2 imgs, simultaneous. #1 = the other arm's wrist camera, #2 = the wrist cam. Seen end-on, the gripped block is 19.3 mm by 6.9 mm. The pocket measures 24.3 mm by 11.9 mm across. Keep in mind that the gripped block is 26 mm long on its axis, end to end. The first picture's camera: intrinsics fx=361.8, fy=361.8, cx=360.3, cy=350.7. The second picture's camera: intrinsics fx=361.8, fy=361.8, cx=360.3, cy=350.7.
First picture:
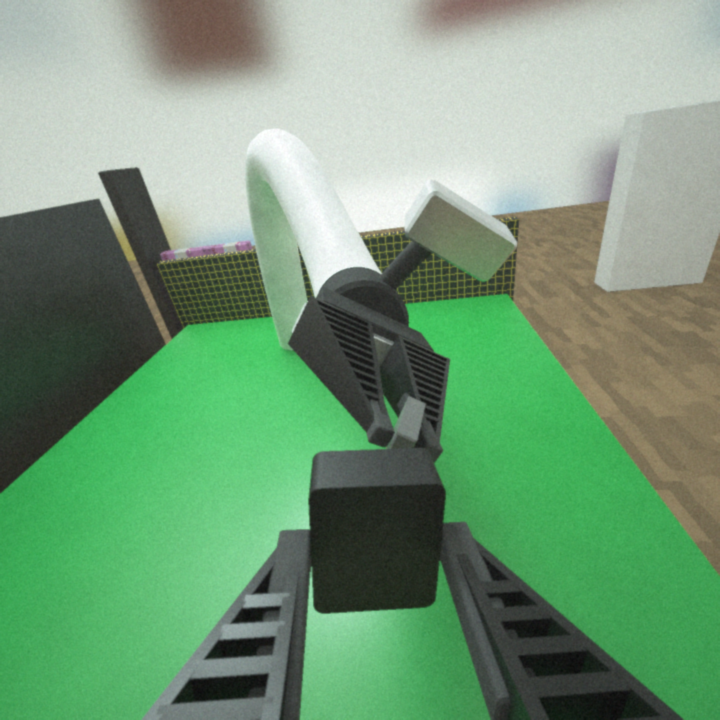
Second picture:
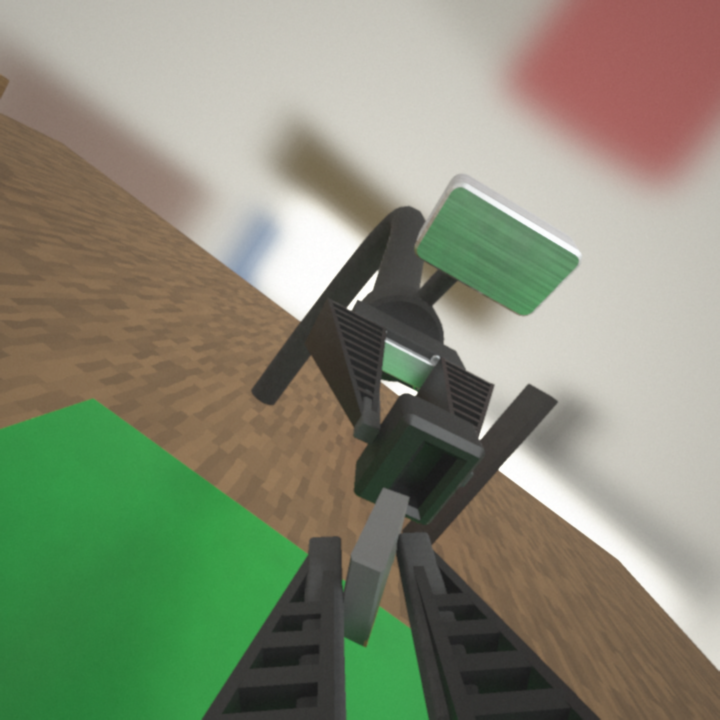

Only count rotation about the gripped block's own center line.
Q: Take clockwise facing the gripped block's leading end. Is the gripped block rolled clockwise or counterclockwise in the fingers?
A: Counterclockwise
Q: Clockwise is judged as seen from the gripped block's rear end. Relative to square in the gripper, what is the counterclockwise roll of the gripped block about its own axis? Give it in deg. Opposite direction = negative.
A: -10
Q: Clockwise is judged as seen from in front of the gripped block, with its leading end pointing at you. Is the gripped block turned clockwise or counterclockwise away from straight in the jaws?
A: Counterclockwise
